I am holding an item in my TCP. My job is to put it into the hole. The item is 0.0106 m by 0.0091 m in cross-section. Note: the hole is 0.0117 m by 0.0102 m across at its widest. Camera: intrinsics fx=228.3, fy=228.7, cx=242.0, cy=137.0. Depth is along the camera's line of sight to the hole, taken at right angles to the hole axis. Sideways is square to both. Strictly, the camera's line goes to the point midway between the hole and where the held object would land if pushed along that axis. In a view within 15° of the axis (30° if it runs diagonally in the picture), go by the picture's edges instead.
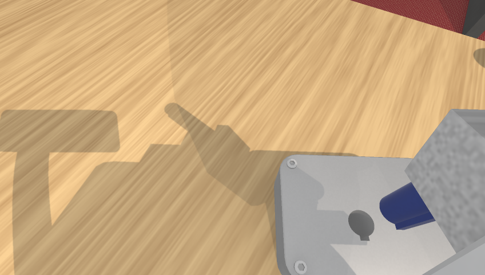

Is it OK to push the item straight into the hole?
Yes. It's lined up and straight, so push it straight in.
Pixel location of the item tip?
[394, 209]
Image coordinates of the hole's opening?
[361, 222]
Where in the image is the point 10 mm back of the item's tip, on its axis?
[414, 200]
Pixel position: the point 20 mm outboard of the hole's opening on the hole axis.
[388, 210]
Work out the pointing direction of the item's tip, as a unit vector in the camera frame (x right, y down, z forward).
[0.00, 0.52, 0.85]
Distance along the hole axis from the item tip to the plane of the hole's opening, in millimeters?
22 mm
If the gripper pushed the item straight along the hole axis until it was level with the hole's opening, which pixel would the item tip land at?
[362, 223]
